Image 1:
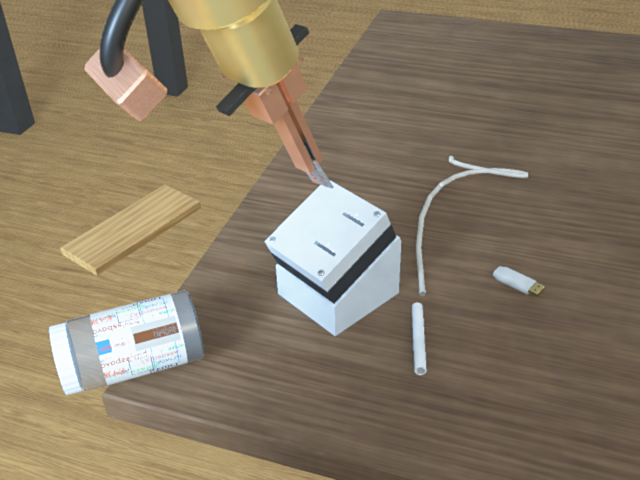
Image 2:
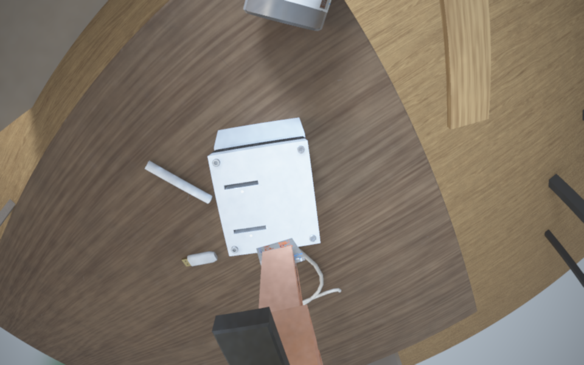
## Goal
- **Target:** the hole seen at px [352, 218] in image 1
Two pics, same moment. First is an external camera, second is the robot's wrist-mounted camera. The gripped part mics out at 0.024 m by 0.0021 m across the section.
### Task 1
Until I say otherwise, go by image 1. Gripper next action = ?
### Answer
Tilt the gripped part's rear end 7° to the right and 7° toward the viewer, pivoting on its leading end. Roll it 5° clockwise, as seen from its rear end. Move the gripped part 10 mm to the right and 16 mm toward the viewer. Then guide it straight in.
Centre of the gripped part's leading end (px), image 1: x=323, y=184
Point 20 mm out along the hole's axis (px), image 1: x=346, y=204
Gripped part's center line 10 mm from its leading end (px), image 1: x=317, y=176
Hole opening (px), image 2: x=249, y=229
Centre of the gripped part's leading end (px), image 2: x=274, y=244
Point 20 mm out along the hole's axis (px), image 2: x=247, y=240
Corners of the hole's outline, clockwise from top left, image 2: x=233, y=230, x=265, y=225, x=266, y=229, x=234, y=234
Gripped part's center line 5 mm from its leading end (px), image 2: x=275, y=247
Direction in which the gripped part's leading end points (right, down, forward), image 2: [-0.22, -0.16, 0.96]
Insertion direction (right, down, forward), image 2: [-0.06, -0.23, 0.97]
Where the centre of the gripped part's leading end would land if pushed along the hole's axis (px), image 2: x=274, y=224
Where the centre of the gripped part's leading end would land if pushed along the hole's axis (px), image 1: x=336, y=211

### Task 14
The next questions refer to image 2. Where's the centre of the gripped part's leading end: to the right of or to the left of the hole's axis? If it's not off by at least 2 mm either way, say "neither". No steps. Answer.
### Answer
Right

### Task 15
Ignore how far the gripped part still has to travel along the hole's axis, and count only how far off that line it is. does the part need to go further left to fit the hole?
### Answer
yes
